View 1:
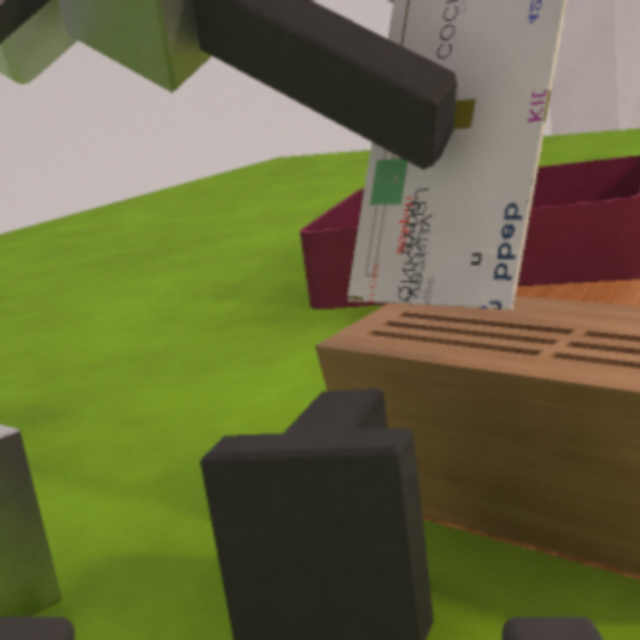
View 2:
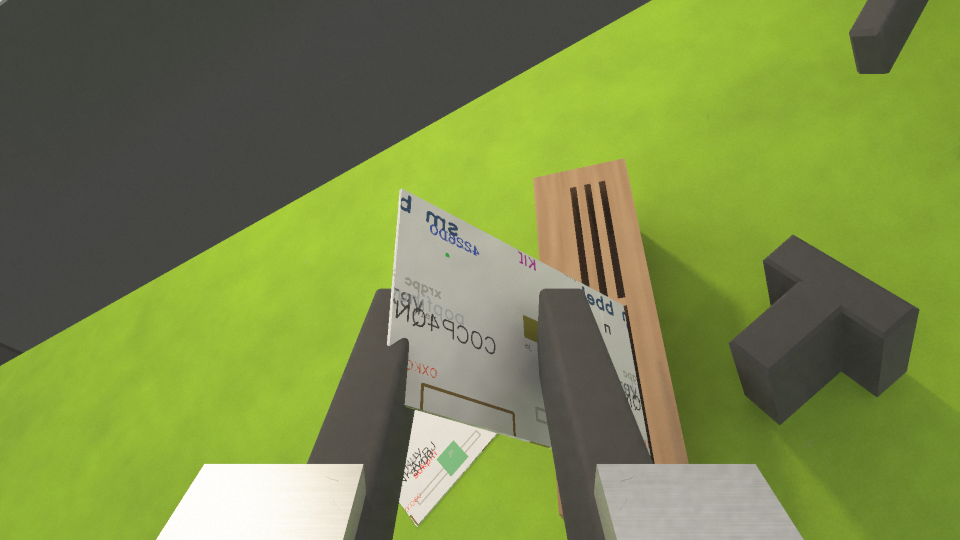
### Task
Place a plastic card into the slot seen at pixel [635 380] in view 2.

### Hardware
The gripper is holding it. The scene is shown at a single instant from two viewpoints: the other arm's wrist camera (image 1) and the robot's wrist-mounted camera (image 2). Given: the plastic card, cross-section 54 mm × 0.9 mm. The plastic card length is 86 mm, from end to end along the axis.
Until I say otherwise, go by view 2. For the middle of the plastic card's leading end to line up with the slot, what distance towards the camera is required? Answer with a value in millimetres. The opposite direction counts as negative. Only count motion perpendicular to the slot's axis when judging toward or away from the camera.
-5.2
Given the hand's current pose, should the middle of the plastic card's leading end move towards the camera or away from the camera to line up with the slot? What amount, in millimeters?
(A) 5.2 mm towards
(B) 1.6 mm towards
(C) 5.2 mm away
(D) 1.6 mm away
C
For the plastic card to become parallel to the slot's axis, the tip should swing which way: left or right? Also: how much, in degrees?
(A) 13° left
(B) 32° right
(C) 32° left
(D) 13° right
C
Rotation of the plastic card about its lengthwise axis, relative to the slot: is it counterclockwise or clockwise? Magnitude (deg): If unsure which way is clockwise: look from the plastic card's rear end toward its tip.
0°
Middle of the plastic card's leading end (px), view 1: (424, 304)
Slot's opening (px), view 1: (448, 342)
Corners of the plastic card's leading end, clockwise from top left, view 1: (350, 300), (505, 309), (507, 309), (353, 301)
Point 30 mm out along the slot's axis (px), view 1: (422, 219)
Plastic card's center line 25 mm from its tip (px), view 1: (441, 197)
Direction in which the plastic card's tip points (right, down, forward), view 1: [-0.15, 0.98, 0.15]
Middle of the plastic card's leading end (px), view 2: (636, 384)
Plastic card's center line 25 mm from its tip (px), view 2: (580, 360)
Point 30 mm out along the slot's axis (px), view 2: (625, 335)
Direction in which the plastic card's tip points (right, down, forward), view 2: [0.76, 0.36, 0.54]
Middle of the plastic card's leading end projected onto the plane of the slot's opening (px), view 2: (639, 396)
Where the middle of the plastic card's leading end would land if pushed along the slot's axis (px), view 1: (432, 340)
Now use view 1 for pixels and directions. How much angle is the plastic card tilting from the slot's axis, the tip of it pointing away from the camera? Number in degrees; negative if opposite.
-24
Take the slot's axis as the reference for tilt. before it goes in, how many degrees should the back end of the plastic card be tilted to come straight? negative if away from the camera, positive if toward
+24°
